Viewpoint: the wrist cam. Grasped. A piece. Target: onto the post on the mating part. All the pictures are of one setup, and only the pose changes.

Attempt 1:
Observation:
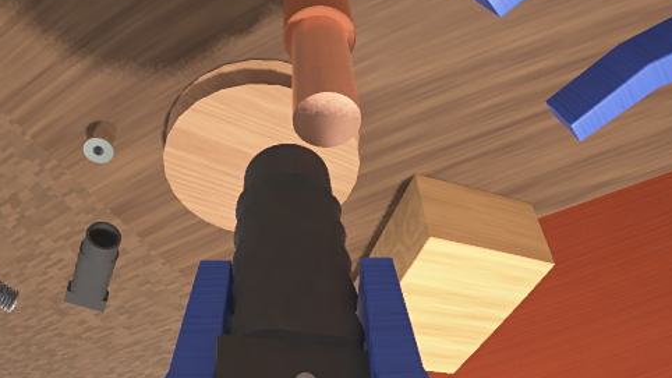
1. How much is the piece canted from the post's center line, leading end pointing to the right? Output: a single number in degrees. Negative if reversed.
-2
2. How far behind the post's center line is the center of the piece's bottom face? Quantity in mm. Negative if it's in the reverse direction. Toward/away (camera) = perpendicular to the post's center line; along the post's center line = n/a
16

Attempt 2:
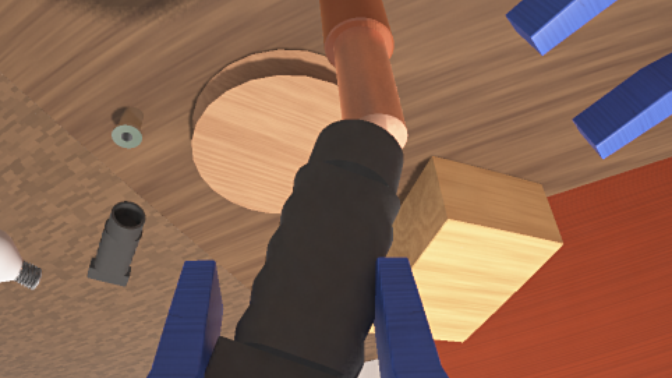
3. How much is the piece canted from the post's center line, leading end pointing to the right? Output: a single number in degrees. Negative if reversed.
17
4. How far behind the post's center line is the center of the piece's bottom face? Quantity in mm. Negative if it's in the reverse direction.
-4

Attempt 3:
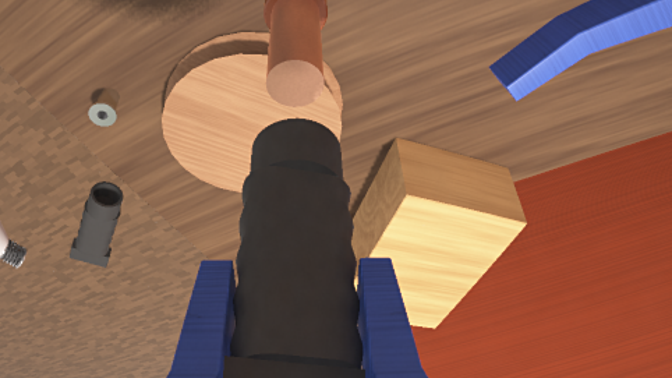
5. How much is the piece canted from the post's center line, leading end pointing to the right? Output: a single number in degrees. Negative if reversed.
0
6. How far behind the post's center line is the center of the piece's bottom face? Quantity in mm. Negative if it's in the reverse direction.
0

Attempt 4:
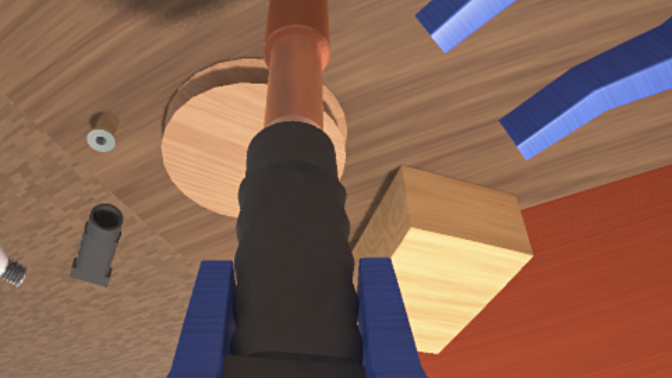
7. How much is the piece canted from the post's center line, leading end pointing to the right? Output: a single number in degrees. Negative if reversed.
-2
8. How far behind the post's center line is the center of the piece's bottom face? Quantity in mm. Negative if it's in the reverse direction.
-5
